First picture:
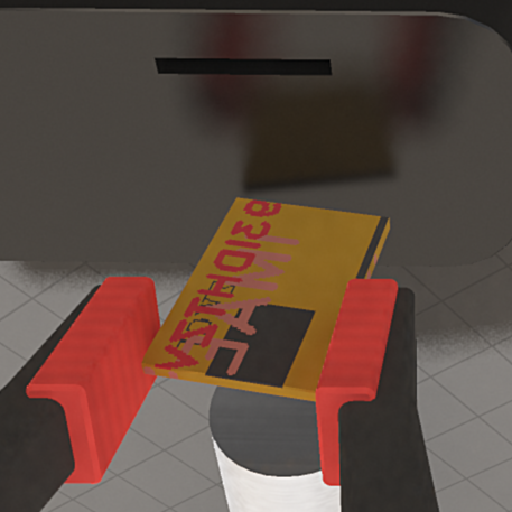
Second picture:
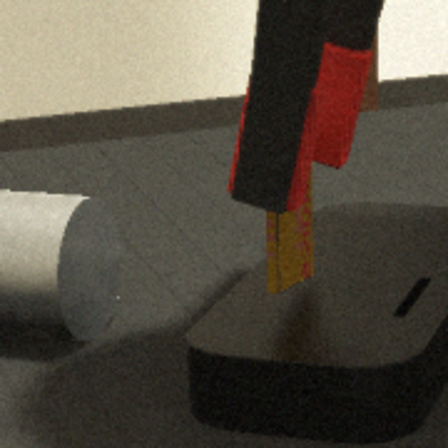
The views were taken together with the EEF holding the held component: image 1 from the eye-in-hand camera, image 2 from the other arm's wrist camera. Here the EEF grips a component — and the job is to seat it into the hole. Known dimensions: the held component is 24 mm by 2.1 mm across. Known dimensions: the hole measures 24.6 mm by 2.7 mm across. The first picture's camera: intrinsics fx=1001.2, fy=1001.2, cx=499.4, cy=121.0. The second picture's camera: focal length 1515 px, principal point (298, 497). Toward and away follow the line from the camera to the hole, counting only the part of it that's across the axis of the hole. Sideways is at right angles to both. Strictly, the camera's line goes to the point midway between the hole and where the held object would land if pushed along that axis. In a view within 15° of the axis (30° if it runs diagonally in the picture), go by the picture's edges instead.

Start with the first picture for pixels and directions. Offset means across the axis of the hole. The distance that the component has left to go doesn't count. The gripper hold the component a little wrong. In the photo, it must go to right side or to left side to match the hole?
Left side

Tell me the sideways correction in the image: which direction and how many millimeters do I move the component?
Left, 15.7 mm

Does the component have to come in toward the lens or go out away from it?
in

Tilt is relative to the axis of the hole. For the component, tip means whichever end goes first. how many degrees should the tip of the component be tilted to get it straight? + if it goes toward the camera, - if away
-6°

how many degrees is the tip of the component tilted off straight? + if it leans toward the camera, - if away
+6°

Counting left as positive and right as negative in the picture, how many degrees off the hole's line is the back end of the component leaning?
9°

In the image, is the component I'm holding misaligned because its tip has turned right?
Yes
